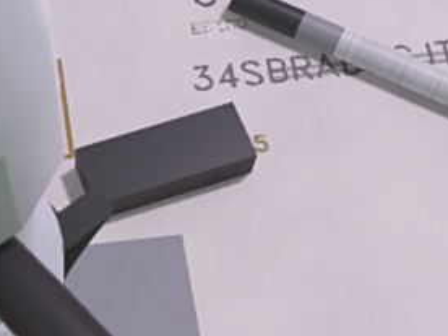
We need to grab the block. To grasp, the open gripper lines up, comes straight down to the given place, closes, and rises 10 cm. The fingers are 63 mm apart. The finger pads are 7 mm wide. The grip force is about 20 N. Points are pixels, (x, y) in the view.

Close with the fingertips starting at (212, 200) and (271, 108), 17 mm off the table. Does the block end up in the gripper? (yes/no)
no
